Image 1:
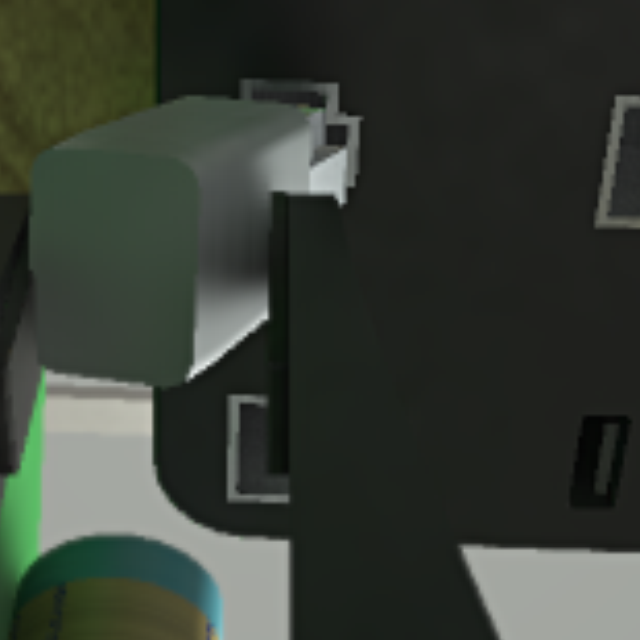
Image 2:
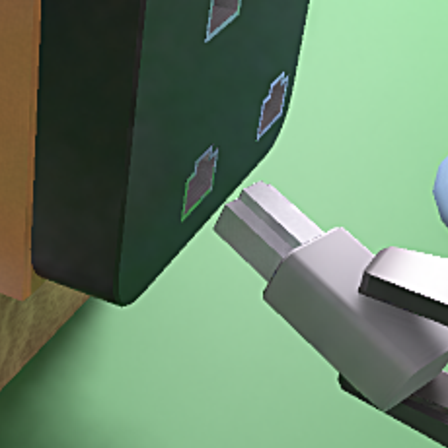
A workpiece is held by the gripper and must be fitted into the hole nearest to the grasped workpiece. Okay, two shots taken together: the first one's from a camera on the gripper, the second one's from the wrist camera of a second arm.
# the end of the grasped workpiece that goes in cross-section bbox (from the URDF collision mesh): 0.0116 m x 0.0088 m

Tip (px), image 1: [287, 168]
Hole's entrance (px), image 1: [286, 148]
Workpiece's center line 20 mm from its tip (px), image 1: [219, 207]
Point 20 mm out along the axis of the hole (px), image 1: [285, 259]
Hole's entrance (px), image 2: [199, 184]
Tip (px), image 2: [240, 205]
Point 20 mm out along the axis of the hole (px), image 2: [304, 216]
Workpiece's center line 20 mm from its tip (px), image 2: [321, 280]
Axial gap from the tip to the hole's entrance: 9.1 mm
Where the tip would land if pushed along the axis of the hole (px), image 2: [193, 191]
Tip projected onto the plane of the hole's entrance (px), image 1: [287, 122]

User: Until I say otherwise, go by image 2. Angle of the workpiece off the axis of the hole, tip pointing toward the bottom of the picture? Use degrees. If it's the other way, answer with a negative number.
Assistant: -24

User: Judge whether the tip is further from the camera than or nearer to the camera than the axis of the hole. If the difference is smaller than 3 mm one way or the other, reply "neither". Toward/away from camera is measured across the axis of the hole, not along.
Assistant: neither

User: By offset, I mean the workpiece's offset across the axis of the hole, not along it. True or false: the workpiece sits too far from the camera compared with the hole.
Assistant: False

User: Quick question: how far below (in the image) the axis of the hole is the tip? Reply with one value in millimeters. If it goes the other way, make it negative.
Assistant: 1.5

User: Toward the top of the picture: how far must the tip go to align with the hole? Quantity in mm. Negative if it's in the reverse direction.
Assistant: 1.5

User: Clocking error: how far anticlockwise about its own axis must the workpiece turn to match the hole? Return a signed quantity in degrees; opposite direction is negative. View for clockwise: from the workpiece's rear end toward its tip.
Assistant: -3

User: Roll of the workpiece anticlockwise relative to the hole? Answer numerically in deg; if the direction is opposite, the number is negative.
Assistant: 3

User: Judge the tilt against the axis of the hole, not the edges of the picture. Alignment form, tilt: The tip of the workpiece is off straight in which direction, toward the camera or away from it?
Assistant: The tip is off straight by 7° away from the camera.
